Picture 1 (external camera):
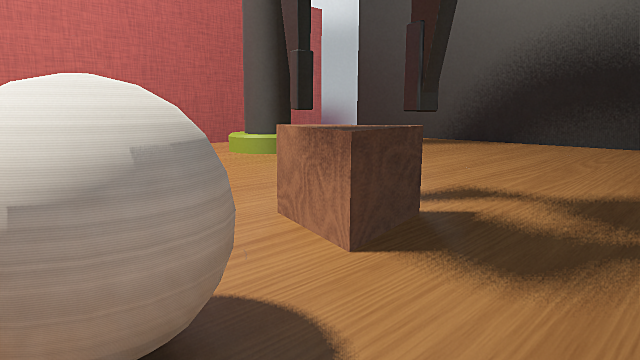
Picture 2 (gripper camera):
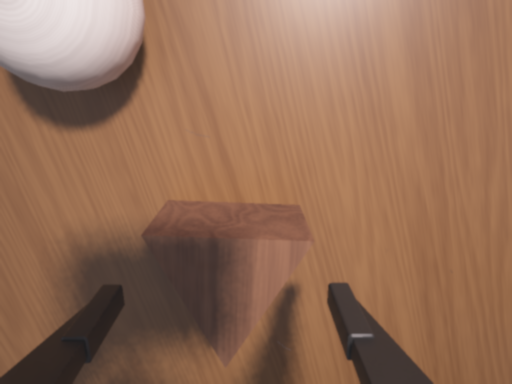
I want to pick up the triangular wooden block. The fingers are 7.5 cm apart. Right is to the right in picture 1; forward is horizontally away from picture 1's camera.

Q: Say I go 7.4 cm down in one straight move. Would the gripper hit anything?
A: Yes.
